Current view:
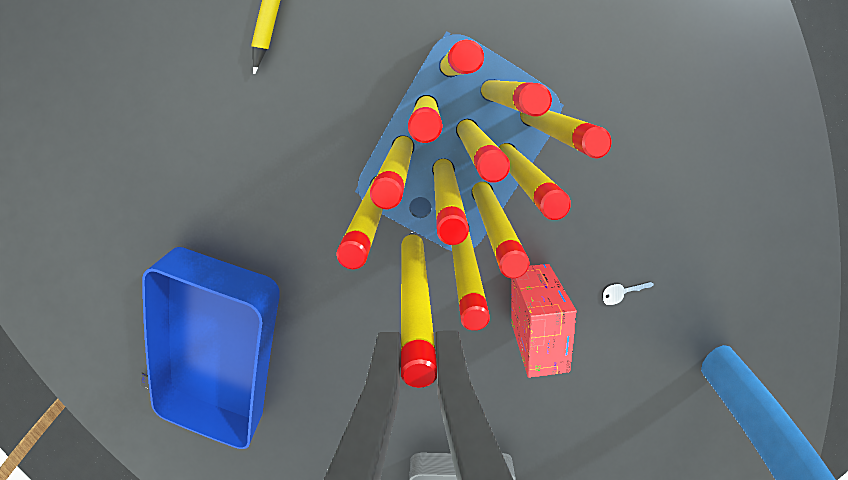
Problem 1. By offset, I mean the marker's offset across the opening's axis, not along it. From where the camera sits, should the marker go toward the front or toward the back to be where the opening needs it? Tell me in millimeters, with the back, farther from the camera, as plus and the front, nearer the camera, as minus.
-11.1 mm
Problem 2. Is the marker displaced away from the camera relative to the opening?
Yes
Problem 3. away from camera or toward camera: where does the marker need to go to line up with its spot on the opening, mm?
toward camera, 11.1 mm
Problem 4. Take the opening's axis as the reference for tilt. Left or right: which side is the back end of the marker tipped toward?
Right
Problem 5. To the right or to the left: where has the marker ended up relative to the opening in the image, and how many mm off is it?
To the left, 4.2 mm
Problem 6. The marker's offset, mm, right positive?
-4.2 mm
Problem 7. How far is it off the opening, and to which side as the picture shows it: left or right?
4.2 mm to the left
